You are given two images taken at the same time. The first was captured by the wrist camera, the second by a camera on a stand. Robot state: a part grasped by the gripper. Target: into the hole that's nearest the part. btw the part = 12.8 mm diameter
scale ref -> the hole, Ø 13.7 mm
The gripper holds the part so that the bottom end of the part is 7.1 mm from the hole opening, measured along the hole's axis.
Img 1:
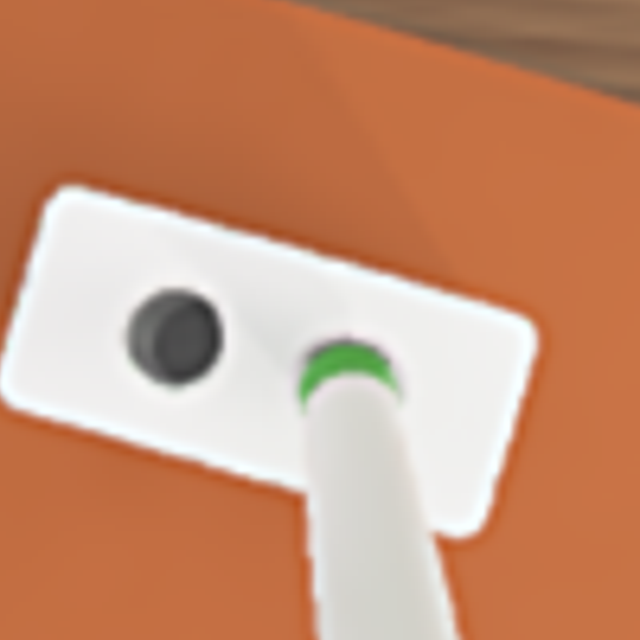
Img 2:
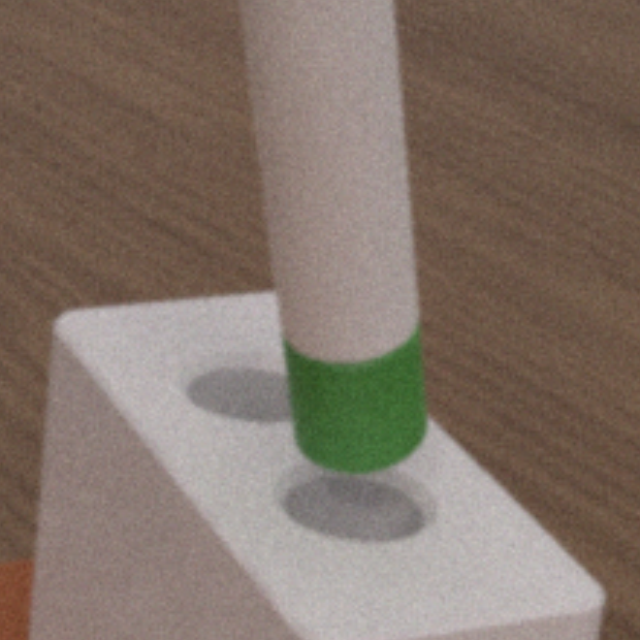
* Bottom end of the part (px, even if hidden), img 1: (347, 389)
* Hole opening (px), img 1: (347, 387)
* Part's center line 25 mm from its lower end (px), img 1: (357, 449)
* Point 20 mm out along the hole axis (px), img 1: (348, 385)
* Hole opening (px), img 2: (355, 499)
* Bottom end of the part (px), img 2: (361, 436)
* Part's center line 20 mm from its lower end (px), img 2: (344, 270)
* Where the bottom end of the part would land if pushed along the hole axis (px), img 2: (352, 500)
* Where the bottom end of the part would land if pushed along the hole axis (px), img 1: (346, 389)
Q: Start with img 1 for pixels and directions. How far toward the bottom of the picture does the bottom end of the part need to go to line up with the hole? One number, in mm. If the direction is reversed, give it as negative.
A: -0.3
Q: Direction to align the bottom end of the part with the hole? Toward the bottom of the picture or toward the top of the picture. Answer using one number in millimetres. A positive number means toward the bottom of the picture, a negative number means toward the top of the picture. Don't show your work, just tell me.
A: -0.3
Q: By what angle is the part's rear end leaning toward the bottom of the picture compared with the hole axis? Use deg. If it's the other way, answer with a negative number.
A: 18
